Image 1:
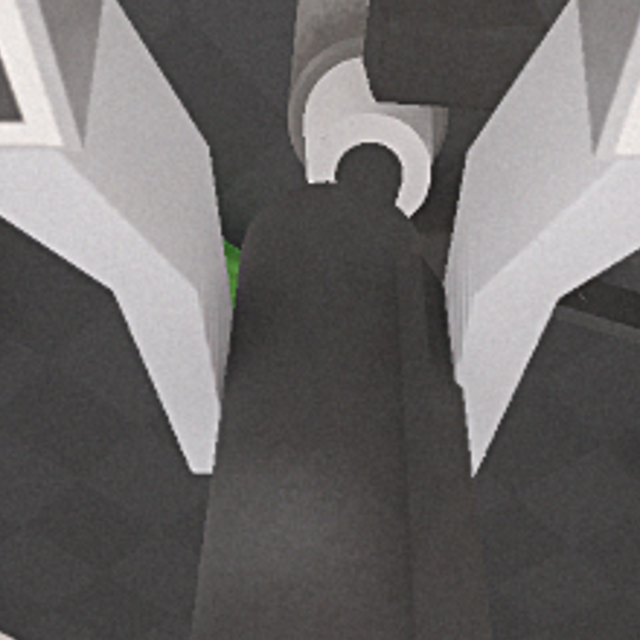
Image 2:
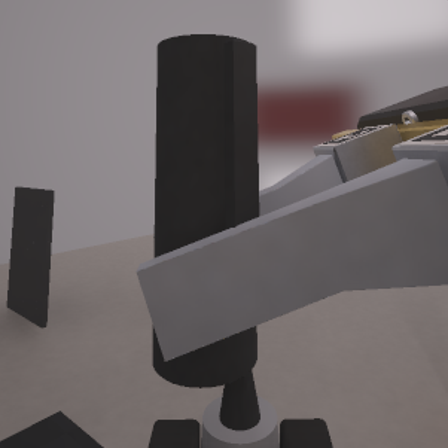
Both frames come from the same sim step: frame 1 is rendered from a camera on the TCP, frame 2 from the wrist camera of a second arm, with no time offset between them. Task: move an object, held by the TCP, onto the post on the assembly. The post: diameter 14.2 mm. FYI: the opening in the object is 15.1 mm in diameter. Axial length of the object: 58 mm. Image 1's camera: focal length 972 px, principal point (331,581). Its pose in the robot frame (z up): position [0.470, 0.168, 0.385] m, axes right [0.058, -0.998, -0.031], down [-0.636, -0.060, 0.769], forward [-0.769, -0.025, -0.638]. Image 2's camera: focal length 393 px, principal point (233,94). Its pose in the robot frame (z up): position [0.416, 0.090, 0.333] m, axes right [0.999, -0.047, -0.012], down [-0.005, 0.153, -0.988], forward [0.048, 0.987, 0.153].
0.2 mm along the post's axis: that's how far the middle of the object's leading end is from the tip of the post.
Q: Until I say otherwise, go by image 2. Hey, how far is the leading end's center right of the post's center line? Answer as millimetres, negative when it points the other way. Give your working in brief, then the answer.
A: Leading end at (205,357), post at (239,367)
Gap along the axis ≈ 0.2 mm
Pushed straight on, it lands at (205,358)
Its miss has a component of 33.9 px left
Scale that way ≈ 5.66 px/mm
Offset = 33.9 / 5.66 = 6.0 mm
Final answer: -6.0
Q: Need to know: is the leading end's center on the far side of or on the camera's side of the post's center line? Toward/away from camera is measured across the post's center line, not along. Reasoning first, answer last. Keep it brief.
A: Image 2: leading end at (205,357), post at (239,367)
Image 1: leading end at (332,267), post at (370,214)
Let g be the gap along the axis, d the offset away from image 2's camera, and s the offset to the right in image 2
s ≈ -6.0 mm
In image 2 it looks 1.5 mm out along the axis: 0.89 g + 0.45 d + 0.02 s = 1.5
In image 1 it looks -4.0 mm across the axis (right is positive): -0.99 d + 0.12 s = -4.0
Solving: g = 0.1 mm, d = 3.3 mm
Final answer: far side
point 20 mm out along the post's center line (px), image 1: (373,339)
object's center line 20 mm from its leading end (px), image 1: (329,393)
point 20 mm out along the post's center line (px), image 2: (237,246)
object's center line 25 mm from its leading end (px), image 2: (205,214)
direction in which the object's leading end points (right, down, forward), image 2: [0.01, 0.99, -0.13]
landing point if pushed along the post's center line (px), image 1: (332,266)
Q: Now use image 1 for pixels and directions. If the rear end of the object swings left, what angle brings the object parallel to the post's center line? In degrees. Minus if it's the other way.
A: 0
